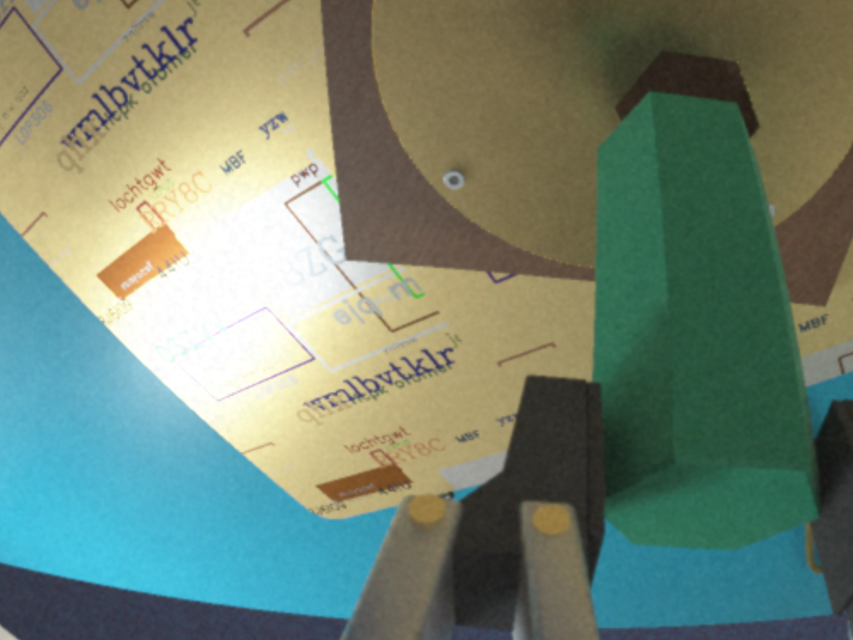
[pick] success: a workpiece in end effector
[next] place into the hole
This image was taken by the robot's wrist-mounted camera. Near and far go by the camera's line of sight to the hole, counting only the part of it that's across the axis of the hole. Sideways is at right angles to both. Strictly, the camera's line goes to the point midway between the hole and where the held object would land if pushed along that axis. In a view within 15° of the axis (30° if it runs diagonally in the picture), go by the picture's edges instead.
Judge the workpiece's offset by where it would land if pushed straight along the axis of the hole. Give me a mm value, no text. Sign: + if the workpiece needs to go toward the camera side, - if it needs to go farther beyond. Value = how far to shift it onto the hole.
-2.4
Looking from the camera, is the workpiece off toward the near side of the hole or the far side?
Near side
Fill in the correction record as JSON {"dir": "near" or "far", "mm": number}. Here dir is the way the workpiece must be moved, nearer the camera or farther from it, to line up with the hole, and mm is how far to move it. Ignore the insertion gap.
{"dir": "far", "mm": 2.4}
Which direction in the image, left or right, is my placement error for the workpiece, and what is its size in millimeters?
Left, 5.3 mm
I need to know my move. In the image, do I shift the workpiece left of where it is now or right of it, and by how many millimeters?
Right of it, 5.3 mm
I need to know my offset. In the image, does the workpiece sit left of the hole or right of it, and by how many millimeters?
Left of it, 5.3 mm
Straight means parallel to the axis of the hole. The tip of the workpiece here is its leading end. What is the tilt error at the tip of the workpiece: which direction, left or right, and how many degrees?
Right, 5°
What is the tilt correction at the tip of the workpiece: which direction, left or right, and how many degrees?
Left, 5°
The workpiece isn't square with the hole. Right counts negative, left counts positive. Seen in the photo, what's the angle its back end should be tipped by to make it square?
-5°
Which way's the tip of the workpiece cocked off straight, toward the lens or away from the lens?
Toward
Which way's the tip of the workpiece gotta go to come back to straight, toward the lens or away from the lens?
Away
